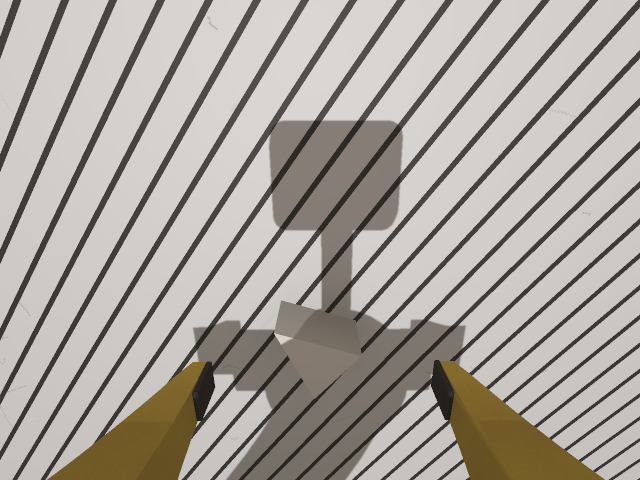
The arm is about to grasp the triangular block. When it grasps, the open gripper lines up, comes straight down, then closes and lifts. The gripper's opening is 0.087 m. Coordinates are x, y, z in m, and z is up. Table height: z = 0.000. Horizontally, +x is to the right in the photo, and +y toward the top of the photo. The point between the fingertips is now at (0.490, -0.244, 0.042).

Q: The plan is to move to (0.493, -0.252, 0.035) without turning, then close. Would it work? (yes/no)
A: no

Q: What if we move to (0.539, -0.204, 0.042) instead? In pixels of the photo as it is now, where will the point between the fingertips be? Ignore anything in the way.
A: (462, 282)
